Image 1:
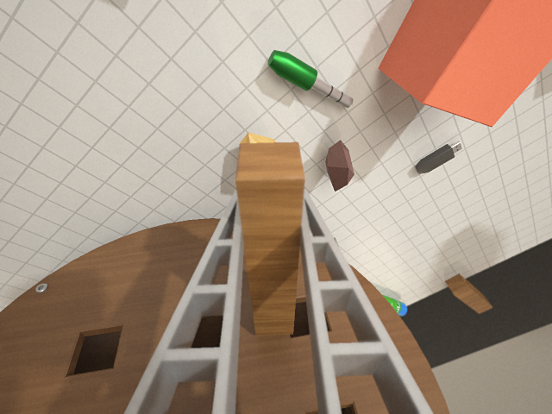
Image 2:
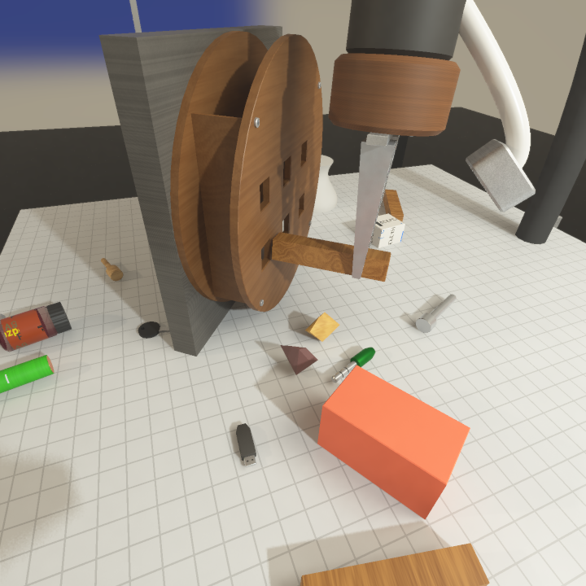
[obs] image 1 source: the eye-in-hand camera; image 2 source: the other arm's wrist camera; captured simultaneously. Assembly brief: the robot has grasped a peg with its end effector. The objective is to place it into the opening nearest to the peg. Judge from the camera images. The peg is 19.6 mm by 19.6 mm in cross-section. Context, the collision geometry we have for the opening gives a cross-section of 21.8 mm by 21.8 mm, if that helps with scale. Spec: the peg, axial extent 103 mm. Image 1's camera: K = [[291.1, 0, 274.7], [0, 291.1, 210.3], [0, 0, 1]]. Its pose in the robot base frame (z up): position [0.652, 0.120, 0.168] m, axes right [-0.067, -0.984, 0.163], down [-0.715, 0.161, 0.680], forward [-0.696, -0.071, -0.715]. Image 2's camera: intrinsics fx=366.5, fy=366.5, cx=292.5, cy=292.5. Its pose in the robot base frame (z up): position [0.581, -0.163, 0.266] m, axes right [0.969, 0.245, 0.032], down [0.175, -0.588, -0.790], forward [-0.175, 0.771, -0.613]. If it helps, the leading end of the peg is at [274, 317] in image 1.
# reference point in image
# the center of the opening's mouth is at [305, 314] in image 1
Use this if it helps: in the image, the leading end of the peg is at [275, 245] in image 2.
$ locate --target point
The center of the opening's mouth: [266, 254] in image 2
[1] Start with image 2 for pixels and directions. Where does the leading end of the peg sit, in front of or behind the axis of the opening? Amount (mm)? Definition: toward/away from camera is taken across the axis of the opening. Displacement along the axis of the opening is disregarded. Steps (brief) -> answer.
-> Image 2: tip at [275, 245], opening at [266, 254]
Image 1: tip at [274, 317], opening at [305, 314]
Let g be the gap along the axis, d the offset away from image 2's camera, and s the offset downward in image 2
s ≈ -9.6 mm
In image 2 it looks 6.4 mm out along the axis: 0.95 g + 0.31 d = 6.4
In image 1 it looks -16.8 mm across the axis (right is positive): -0.98 d + 0.21 s = -16.8
Solving: g = 1.8 mm, d = 15.1 mm
=> behind, 15.1 mm

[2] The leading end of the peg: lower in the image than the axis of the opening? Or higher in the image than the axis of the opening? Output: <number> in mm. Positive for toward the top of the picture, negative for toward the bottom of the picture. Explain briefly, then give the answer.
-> Tip at [275, 245], opening at [266, 254]
Gap along the axis ≈ 1.9 mm
Pushed straight in, it lands at [273, 245]
Its miss has a component of 10.7 px toward the top of the picture
Scale that way ≈ 1.12 px/mm
Offset = 10.7 / 1.12 = 9.6 mm
=> +9.6

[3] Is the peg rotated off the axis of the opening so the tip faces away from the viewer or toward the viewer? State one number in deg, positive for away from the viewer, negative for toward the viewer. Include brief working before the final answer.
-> If it were straight, the peg would be seen about 73° from end-on
It's seen about 73° from end-on
Its rear end leans 73 - 73 = 0°
=> 0

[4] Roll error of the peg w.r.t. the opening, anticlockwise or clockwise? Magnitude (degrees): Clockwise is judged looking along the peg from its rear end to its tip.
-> clockwise, 8°

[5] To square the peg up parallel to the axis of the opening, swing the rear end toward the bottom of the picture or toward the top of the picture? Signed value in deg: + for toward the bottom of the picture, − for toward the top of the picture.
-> 0
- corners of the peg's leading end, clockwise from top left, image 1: [257, 302], [289, 301], [291, 333], [257, 334]
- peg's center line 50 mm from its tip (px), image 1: [272, 262]
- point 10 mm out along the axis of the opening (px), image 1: [306, 305]
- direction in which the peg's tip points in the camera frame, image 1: [0.01, 0.72, 0.69]
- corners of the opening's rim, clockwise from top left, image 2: [270, 238], [270, 258], [262, 271], [261, 250]
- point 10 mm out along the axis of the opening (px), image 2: [277, 256]
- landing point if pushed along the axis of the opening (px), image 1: [274, 319]

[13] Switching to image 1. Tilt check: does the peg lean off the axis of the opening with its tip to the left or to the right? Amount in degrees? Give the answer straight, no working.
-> 0°
